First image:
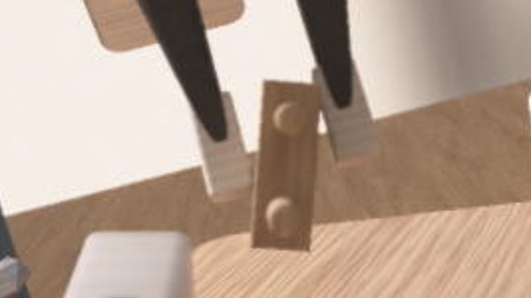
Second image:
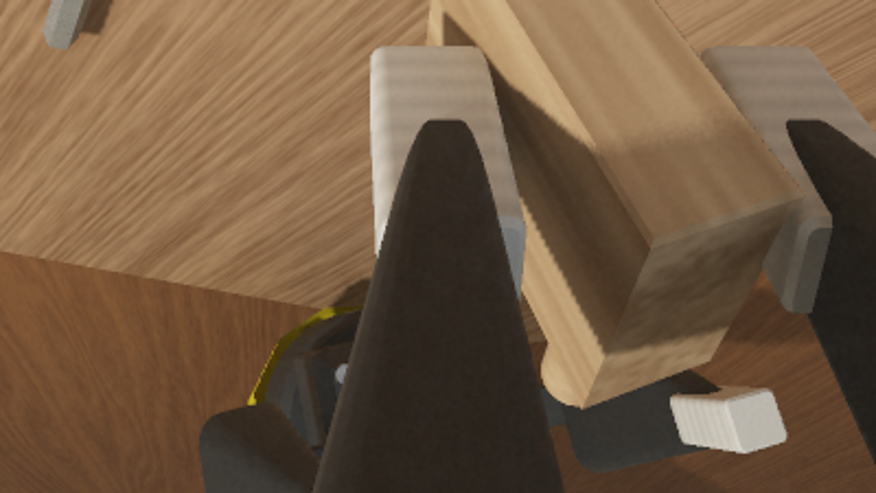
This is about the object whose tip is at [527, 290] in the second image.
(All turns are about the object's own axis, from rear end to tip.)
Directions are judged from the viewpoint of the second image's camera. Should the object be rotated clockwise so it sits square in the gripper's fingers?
Yes

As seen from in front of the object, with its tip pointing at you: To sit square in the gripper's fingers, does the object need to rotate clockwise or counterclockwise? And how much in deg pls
19.3° counterclockwise

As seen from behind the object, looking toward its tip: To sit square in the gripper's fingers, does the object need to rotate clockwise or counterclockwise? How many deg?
19.3° clockwise

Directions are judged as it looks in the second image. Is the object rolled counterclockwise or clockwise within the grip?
Counterclockwise
